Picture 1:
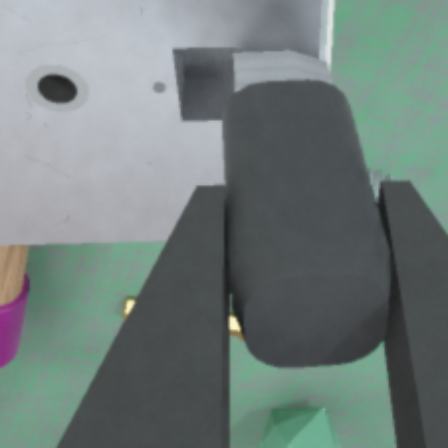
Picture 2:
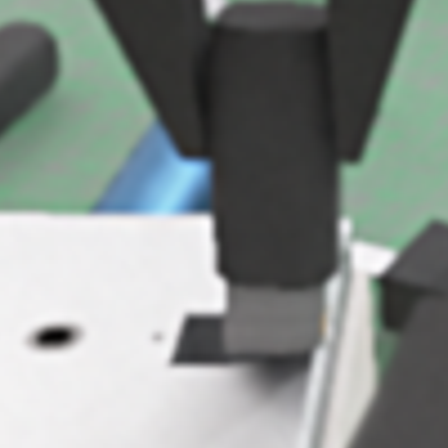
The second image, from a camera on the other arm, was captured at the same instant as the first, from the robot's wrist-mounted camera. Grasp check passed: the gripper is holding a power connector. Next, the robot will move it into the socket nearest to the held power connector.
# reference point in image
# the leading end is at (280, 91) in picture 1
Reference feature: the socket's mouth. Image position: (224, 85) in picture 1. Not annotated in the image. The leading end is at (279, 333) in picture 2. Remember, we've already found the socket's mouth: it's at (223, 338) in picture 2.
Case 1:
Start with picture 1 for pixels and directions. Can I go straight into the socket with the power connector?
No. Swing the power connector's back end 3° to the left and 9° further from the camera, pivoting on its leading end. Move the power connector 9.0 mm to the left. Then push it straight in.
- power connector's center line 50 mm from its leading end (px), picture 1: (315, 318)
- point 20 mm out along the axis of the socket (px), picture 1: (222, 175)
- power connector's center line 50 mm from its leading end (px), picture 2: (274, 19)
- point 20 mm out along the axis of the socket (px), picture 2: (209, 229)
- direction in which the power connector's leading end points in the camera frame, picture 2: [-0.05, 0.88, 0.46]
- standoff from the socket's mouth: 1.4 mm
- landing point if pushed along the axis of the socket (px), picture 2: (280, 340)
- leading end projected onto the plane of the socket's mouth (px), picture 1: (280, 85)
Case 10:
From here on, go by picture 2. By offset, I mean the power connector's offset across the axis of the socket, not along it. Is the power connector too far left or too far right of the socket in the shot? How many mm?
Right, 8.8 mm
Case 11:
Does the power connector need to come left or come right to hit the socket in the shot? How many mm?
Left, 8.8 mm
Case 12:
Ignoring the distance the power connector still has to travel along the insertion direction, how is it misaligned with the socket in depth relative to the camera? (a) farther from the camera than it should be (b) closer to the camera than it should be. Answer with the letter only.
b
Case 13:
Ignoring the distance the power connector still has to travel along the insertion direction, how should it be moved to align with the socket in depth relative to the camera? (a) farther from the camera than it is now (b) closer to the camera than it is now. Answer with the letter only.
a
